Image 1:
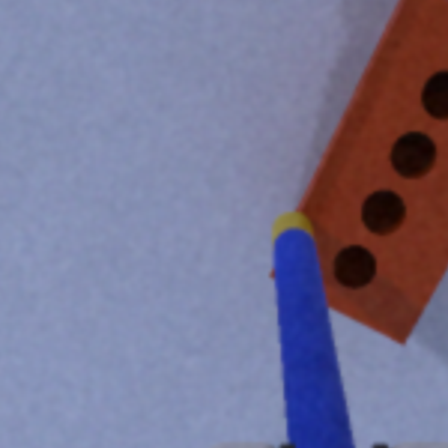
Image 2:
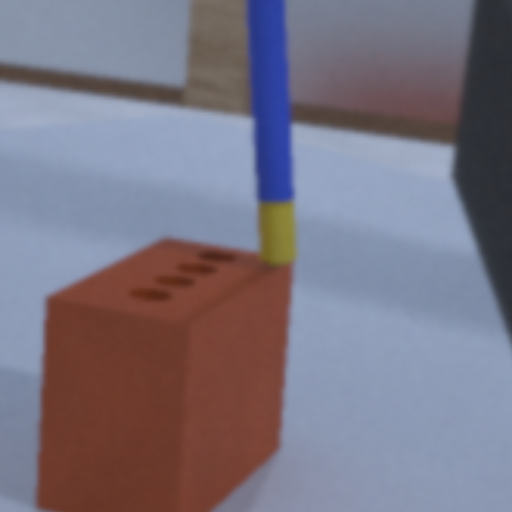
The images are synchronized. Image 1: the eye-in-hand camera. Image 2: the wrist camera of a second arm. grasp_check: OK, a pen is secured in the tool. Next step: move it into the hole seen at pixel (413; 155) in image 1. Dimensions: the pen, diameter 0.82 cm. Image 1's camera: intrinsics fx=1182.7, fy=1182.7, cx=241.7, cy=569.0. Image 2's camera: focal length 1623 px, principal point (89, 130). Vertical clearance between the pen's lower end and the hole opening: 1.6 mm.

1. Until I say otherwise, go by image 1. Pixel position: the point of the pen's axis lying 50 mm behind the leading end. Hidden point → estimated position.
(302, 310)

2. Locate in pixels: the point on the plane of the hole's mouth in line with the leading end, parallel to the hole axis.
(292, 229)

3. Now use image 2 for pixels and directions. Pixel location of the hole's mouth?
(174, 281)

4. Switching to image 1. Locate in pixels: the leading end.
(291, 230)

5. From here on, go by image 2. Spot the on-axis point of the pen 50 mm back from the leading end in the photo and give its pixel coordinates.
(267, 33)

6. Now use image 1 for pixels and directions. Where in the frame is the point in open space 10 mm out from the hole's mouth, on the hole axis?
(414, 164)

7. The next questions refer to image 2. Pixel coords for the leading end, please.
(278, 261)

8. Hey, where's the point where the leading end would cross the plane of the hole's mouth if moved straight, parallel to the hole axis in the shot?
(278, 268)

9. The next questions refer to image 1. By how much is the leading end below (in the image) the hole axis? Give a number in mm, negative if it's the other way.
14.5

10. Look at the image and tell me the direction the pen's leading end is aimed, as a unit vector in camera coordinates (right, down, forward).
[0.00, -0.51, 0.86]

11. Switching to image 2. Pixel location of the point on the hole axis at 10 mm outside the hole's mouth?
(177, 234)

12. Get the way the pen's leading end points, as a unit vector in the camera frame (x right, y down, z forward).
[0.07, 0.99, 0.15]
